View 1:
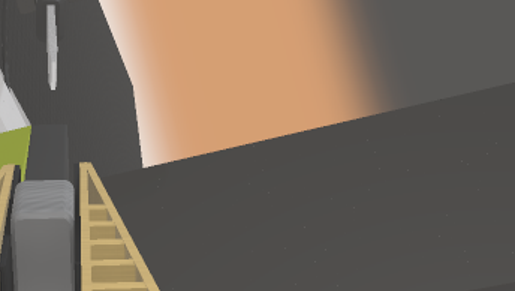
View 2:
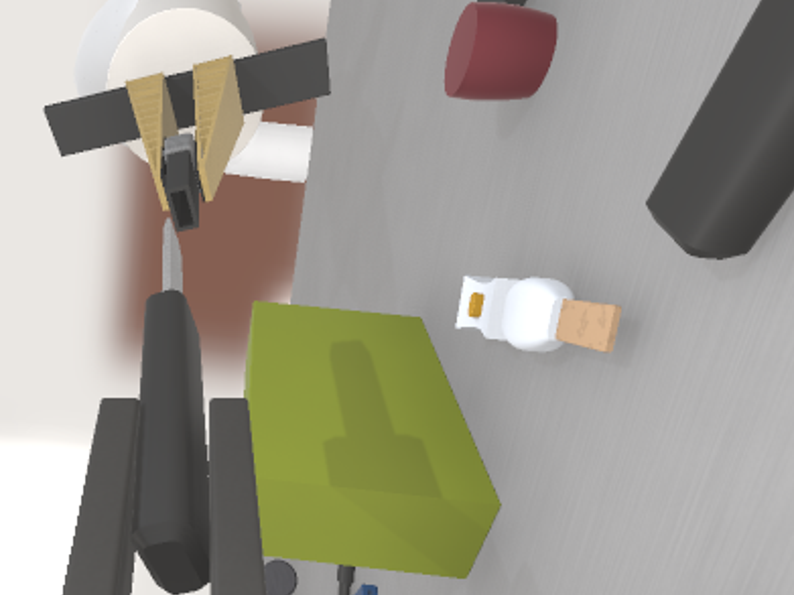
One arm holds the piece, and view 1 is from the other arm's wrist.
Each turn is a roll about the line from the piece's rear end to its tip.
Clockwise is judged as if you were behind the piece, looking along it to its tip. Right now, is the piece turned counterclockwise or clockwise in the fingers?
counterclockwise
